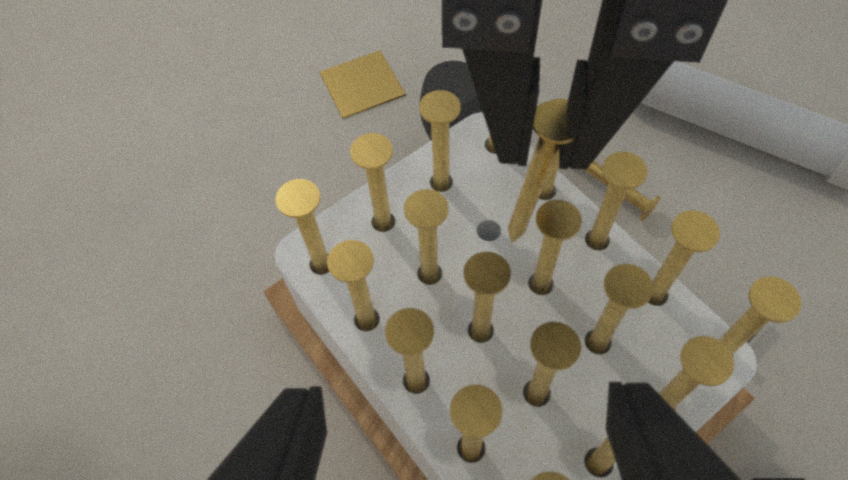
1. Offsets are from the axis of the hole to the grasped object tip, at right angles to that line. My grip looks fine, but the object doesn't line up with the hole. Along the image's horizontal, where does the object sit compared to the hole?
To the right of it.

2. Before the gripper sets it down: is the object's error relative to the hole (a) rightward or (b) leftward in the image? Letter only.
a

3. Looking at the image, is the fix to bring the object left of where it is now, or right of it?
The fix is to bring it left.

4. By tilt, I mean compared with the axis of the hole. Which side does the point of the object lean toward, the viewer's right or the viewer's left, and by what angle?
The viewer's left, 5°

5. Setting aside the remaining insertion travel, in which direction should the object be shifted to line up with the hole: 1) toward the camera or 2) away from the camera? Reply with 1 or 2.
2
